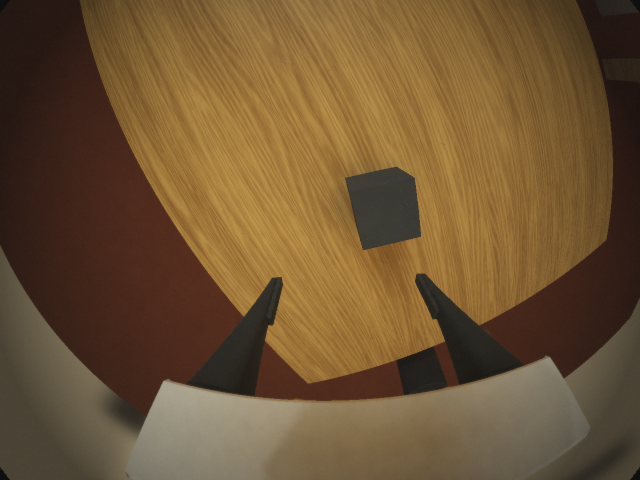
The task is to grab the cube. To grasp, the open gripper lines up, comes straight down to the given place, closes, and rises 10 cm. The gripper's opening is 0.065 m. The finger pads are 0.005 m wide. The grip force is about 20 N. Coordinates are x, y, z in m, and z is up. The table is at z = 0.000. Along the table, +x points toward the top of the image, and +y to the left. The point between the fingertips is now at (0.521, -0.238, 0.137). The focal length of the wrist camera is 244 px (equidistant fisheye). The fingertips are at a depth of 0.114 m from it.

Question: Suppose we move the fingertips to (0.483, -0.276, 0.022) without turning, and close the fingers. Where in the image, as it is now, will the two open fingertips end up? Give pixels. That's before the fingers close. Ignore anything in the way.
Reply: (343, 243) and (408, 241)

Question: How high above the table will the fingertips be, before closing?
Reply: 0.022 m

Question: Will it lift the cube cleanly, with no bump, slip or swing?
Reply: No.
